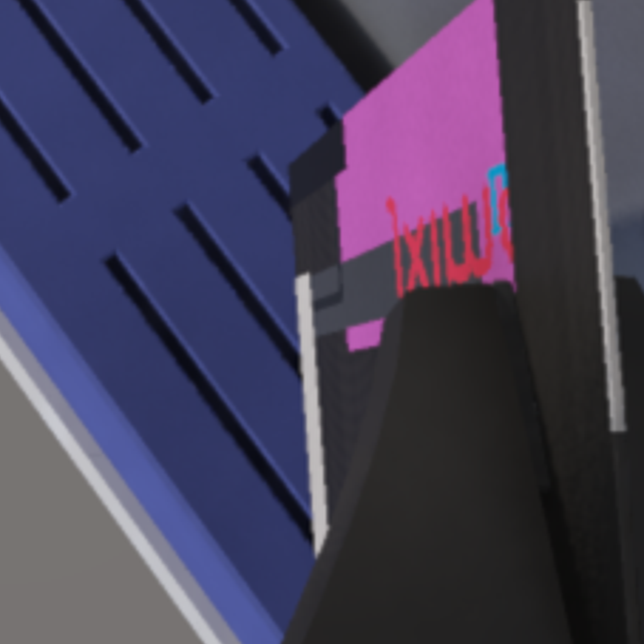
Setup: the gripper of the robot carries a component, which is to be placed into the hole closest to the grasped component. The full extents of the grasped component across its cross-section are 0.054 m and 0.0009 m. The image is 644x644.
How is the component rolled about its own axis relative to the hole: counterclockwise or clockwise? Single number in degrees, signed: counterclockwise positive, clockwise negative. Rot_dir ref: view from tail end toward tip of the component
-32
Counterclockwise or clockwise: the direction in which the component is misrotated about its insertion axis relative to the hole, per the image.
clockwise
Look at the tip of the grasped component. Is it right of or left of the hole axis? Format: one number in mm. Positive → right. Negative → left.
-1.9
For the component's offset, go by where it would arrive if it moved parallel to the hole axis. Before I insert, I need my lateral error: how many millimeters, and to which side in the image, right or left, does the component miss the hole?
1.9 mm, left
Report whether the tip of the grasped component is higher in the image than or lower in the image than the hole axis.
Lower
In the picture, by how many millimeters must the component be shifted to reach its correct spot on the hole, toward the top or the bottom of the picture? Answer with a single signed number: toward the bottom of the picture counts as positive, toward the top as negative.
-3.7 mm
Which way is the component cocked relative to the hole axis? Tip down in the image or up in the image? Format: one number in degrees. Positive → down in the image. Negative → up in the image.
-7
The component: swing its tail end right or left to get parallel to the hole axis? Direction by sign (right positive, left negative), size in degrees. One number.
-1
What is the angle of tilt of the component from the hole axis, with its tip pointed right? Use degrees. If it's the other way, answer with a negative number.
-1
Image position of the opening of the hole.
(297, 360)
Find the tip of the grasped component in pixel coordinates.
(305, 370)
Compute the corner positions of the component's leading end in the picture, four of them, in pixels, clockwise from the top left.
(288, 176), (295, 175), (323, 566), (316, 566)
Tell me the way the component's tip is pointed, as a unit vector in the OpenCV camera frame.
[-0.01, 0.03, 1.00]
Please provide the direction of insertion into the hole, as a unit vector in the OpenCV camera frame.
[0.01, 0.14, 0.99]
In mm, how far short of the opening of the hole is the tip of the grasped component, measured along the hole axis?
Unclear from nearly end-on: probably 2 to 22 mm. A look from the side would help.
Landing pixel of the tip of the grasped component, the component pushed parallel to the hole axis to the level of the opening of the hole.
(284, 386)
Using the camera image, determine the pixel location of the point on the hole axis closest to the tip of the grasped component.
(319, 342)
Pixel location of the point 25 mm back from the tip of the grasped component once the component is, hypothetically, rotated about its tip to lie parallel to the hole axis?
(352, 336)
